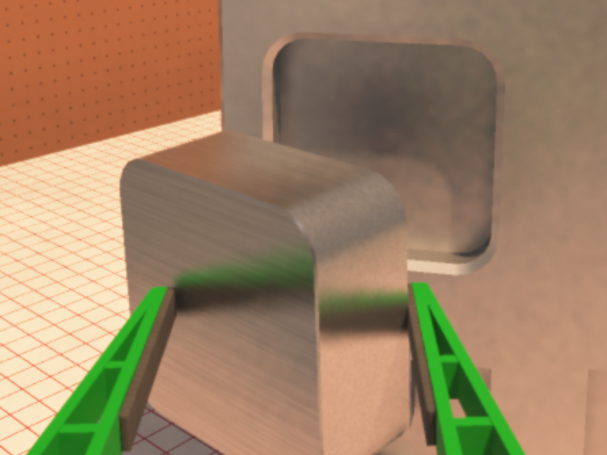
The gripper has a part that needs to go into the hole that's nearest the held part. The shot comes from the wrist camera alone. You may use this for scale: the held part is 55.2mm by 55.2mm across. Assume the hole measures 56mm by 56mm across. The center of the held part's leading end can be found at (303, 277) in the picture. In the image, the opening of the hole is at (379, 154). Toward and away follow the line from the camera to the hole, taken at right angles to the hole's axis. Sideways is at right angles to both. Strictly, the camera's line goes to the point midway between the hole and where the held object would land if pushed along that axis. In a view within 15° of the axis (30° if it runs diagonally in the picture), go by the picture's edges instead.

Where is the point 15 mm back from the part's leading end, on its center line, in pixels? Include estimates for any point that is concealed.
(248, 304)
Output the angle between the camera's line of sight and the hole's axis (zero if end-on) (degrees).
20°
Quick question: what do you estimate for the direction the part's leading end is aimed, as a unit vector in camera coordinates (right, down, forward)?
[0.68, -0.18, 0.71]
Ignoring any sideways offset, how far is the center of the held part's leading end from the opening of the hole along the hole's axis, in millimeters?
49 mm
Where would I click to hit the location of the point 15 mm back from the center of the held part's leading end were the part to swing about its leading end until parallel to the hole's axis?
(283, 311)
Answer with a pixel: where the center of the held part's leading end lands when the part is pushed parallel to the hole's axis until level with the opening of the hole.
(352, 195)
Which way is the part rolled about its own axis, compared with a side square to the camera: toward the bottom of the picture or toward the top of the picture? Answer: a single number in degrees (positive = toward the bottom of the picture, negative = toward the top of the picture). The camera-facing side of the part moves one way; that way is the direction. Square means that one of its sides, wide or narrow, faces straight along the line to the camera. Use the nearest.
34
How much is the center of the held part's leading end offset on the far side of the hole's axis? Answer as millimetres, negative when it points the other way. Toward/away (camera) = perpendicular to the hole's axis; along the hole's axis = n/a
13
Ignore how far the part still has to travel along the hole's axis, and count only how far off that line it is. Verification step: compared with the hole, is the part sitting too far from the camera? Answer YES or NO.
YES
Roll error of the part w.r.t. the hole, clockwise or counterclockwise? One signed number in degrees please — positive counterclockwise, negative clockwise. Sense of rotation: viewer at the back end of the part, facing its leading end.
1
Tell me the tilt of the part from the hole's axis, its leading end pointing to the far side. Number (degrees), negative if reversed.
-17
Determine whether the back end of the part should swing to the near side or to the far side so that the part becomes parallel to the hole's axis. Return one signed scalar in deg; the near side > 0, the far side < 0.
17
